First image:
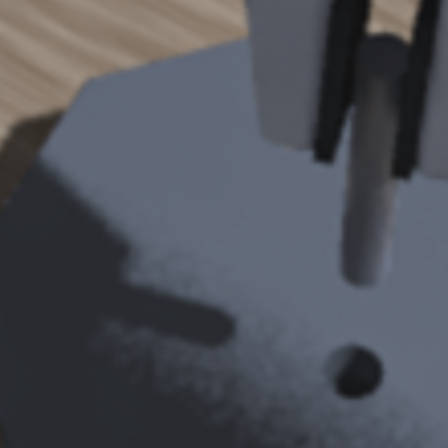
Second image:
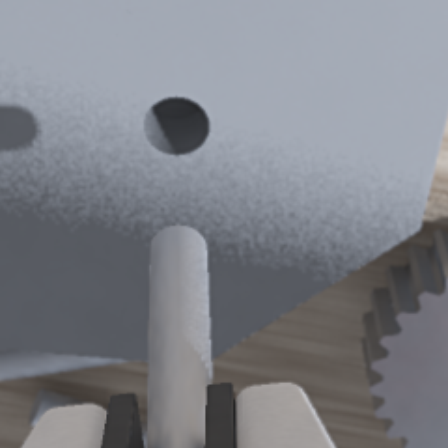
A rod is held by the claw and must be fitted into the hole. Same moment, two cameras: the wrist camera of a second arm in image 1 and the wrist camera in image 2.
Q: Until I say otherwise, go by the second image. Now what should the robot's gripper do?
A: It's lined up and straight, so slide it straight in.
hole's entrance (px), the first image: (353, 371)
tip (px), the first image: (363, 266)
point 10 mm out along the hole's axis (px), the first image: (357, 333)
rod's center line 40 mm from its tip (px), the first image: (384, 61)
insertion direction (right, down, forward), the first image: [-0.01, 0.42, 0.91]
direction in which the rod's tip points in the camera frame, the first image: [-0.01, 0.42, 0.91]
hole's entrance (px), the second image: (176, 126)
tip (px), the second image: (178, 249)
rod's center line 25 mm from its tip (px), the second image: (180, 406)
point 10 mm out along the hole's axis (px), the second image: (177, 169)
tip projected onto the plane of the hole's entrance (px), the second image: (176, 126)
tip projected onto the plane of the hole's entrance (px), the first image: (353, 371)

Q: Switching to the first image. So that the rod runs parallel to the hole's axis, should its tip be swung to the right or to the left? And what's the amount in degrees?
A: 0.0 degrees
